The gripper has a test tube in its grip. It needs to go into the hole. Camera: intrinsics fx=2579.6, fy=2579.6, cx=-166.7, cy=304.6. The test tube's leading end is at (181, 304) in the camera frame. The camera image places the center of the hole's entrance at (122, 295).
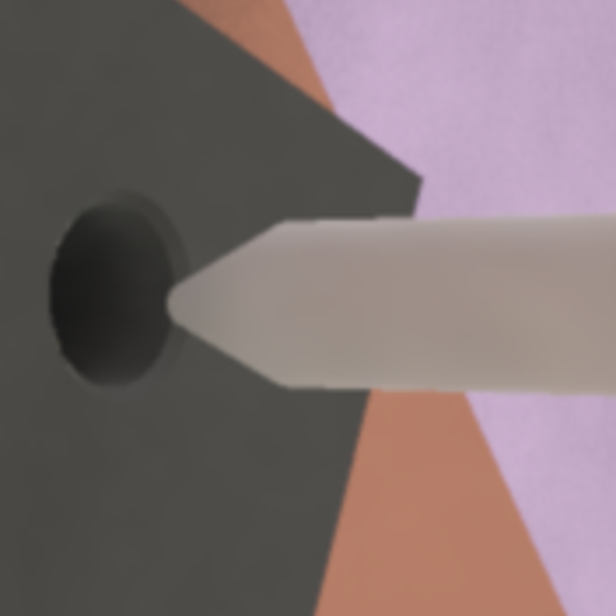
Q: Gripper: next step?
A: It's lined up and straight, so slide it straight in.

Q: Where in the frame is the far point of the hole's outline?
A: (184, 295)

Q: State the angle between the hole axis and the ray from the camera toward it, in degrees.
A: 47 degrees

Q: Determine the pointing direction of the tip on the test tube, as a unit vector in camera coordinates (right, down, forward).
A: [-0.66, 0.00, 0.76]

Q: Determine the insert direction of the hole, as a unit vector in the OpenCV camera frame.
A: [-0.66, 0.00, 0.75]

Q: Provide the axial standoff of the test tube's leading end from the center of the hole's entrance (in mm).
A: 4.3 mm

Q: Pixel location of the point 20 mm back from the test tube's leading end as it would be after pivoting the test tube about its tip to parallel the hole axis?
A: (487, 304)

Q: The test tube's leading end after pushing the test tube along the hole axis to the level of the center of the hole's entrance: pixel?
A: (123, 304)
